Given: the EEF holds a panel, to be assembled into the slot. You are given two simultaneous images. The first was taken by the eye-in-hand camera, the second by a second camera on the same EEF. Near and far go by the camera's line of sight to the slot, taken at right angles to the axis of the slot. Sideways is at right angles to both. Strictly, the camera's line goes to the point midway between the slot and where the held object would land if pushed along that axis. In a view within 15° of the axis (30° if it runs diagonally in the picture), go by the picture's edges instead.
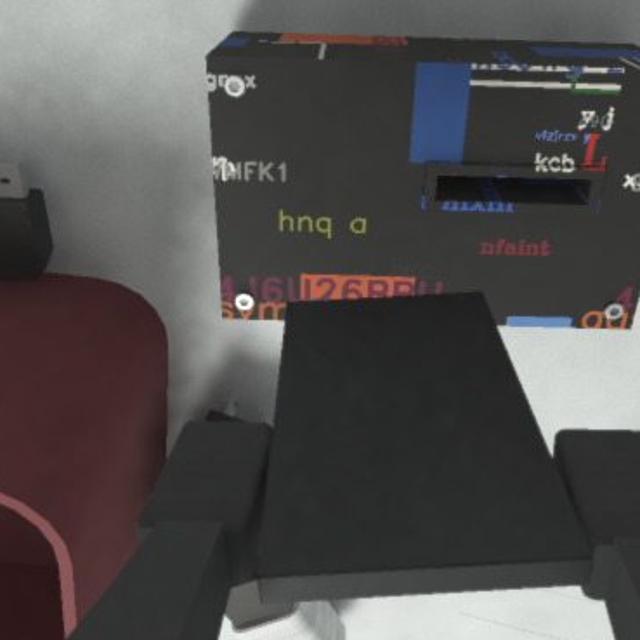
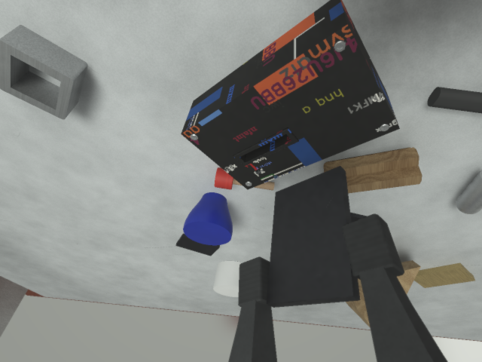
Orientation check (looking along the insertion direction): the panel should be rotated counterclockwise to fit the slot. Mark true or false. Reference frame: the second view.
False
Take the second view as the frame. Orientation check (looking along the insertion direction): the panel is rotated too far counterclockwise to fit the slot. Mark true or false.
True
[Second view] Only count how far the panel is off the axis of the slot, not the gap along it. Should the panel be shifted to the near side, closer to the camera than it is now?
No
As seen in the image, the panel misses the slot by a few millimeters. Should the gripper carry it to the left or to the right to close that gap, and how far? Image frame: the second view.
To the left, 21 mm
